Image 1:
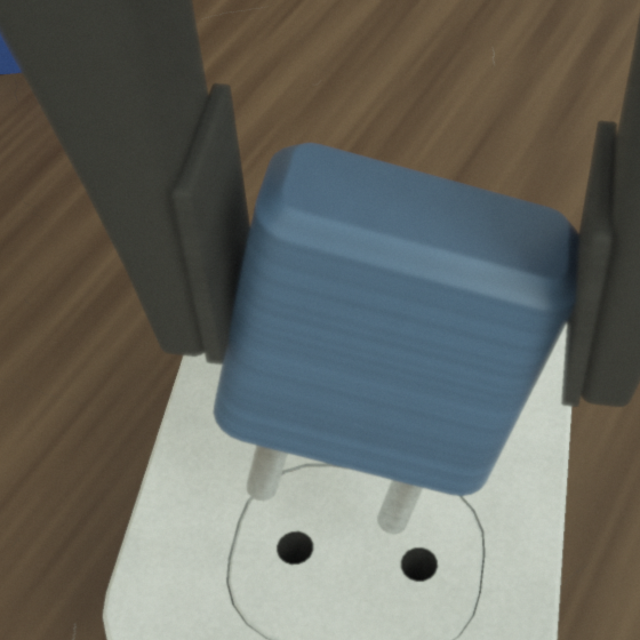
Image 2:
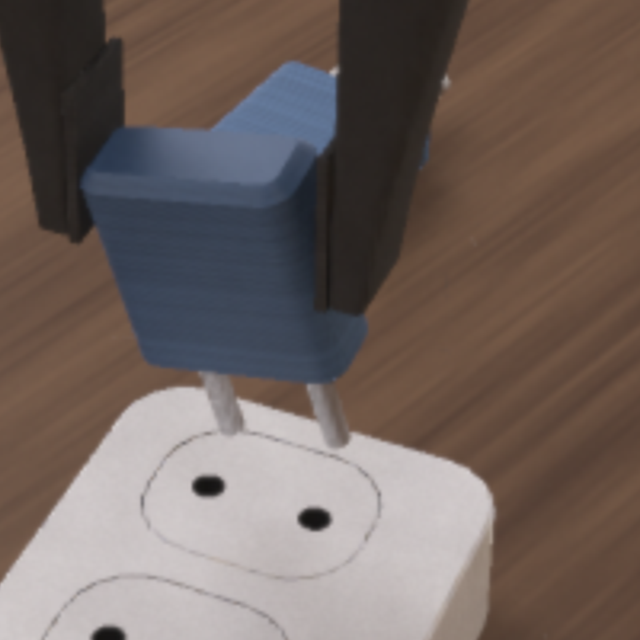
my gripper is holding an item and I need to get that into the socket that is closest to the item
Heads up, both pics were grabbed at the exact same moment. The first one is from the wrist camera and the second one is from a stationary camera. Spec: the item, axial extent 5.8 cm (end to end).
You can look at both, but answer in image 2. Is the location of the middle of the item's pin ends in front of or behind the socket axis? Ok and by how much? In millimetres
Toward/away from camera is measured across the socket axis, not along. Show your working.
Image 2: bottom at (285, 435), socket at (261, 502)
Image 1: bottom at (326, 506), socket at (356, 556)
Let g be the gap along the axis, d the offset away from image 2's camera, and s the offset to the right in image 2
s ≈ 3.8 mm
In image 2 it looks 10.7 mm out along the axis: 0.73 g + 0.69 d = 10.7
In image 1 it looks 7.1 mm out along the axis: 0.46 g - 0.87 d - 0.16 s = 7.1
Solving: g = 15.4 mm, d = -0.7 mm
=> in front, 0.7 mm
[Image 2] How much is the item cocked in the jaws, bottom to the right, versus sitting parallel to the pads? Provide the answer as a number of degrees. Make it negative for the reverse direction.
13
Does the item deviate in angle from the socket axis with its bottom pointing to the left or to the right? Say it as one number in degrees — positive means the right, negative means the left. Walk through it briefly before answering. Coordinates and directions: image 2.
Bottom at (285, 435)
50 mm back along its center line: (206, 195)
If it were straight, that would be at (287, 186)
The difference has a component of 81.0 px to the left
At about 6.62 px/mm, that's 81.0 / 6.62 = 12.2 mm
Its upper end leans asin(12.2 / 50) = 14° that way, so its bottom points to the right
=> 14
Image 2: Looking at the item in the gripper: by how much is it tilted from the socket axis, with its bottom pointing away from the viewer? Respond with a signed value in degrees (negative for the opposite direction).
1
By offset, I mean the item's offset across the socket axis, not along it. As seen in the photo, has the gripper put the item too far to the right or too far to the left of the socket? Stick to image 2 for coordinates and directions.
It has put it too far to the right.
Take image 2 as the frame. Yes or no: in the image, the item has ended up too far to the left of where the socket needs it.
No
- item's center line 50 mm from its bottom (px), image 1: (411, 261)
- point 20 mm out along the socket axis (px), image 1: (352, 488)
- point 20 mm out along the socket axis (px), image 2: (261, 410)
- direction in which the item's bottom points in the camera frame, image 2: [0.25, 0.80, 0.54]
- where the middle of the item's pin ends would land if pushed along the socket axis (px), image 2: (284, 505)
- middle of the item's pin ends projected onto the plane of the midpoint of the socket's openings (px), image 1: (331, 557)
